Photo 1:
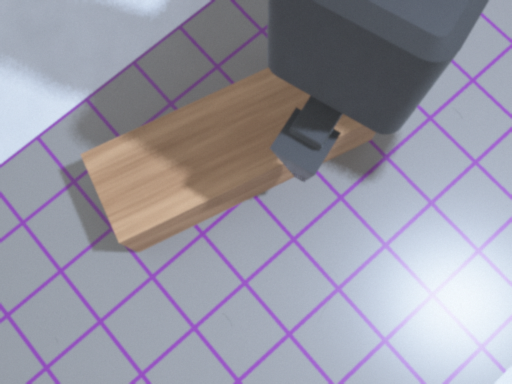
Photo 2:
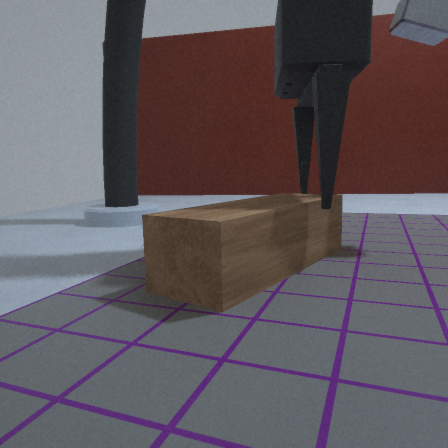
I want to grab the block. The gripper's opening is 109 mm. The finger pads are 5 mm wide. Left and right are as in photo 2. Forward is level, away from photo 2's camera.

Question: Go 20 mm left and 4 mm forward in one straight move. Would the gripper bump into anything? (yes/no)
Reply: yes
